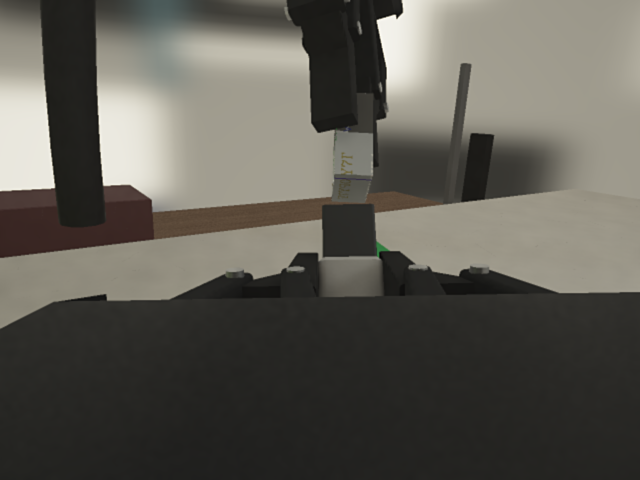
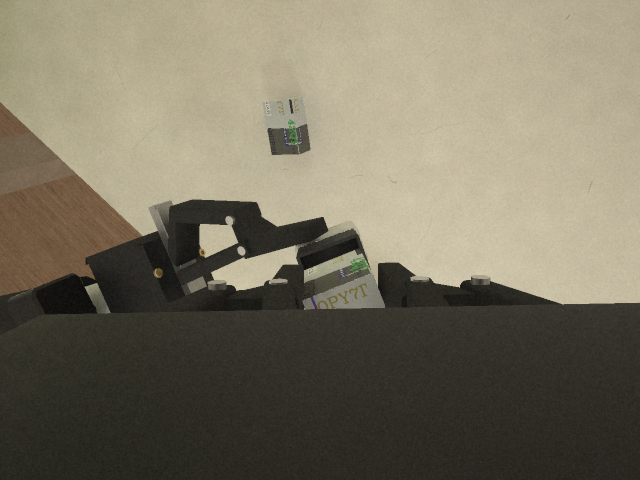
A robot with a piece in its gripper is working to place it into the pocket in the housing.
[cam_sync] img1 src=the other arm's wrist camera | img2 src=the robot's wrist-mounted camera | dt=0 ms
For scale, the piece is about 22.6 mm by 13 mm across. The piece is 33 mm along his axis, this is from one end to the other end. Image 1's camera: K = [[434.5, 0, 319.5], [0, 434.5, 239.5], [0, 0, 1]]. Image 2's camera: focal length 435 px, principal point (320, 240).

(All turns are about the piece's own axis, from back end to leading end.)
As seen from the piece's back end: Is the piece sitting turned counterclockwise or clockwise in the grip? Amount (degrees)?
21° counterclockwise
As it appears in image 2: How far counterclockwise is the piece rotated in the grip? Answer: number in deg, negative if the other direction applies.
21
